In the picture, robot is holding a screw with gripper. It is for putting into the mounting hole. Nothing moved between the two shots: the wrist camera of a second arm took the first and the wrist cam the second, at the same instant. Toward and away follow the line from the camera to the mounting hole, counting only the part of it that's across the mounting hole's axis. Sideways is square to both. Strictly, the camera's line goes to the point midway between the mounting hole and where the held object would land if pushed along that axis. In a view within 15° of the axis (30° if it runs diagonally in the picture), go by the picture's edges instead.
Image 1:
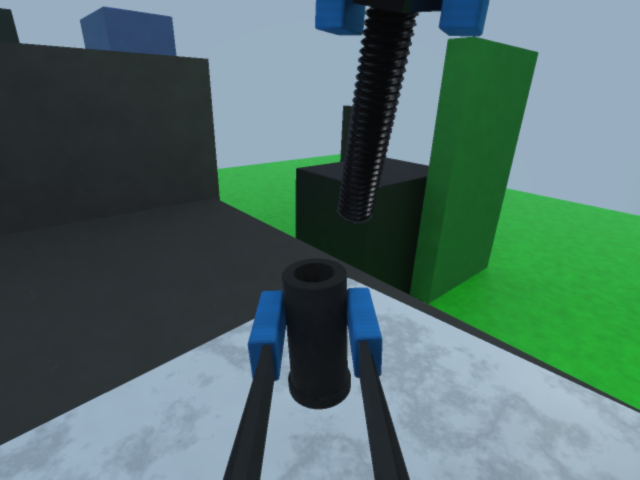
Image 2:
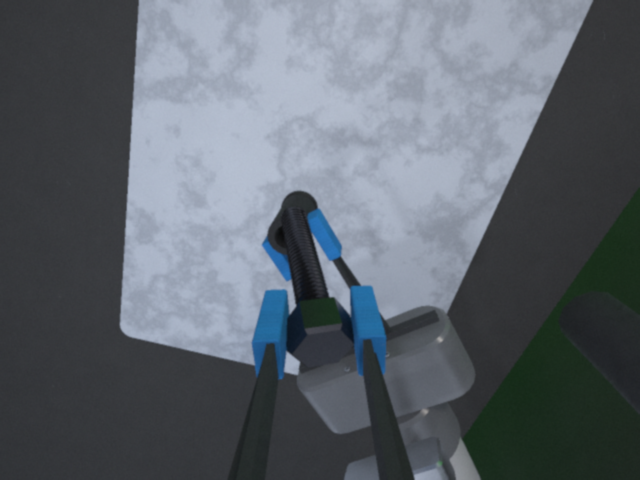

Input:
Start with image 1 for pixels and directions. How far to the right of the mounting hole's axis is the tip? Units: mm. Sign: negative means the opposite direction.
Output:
18.1
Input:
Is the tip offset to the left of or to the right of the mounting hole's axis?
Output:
Right
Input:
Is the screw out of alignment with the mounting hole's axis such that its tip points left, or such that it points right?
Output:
Left
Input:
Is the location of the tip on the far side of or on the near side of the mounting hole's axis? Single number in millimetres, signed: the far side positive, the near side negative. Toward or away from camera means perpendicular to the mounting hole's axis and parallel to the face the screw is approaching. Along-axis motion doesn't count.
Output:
15.8
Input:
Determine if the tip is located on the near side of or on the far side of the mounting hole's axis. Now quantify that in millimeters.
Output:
Far side, 15.8 mm
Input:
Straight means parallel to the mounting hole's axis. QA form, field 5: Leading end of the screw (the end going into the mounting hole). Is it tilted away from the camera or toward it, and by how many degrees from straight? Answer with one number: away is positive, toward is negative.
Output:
20°
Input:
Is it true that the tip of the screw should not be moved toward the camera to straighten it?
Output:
No
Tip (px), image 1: [354, 212]
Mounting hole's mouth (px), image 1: [314, 272]
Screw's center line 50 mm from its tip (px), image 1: [375, 99]
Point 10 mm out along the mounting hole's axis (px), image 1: [313, 250]
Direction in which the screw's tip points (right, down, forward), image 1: [-0.08, 0.72, 0.69]
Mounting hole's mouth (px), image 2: [286, 237]
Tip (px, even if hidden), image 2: [293, 216]
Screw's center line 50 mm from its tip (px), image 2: [306, 274]
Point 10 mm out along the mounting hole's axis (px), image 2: [284, 243]
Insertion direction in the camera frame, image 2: [0.09, -0.40, 0.91]
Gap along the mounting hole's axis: 20.6 mm
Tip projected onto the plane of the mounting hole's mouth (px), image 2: [298, 205]
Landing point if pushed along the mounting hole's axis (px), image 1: [354, 255]
